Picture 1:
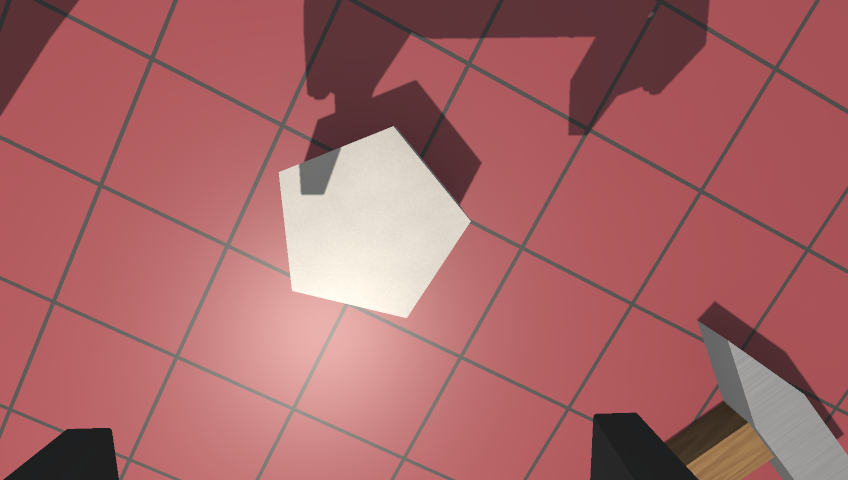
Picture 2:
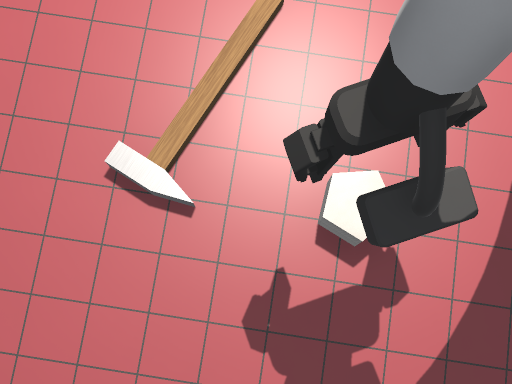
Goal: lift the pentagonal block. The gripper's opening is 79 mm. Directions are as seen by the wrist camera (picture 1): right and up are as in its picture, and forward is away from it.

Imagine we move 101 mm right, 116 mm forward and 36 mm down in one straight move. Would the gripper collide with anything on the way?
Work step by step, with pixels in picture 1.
Path of the gripper's tip: (357, 475) to (659, 437)
Height above the table: 150 mm to 46 mm
Nothing is in the way.
Answer: No.

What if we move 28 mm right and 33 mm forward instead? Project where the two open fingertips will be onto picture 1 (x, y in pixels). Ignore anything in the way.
(324, 418) and (669, 408)
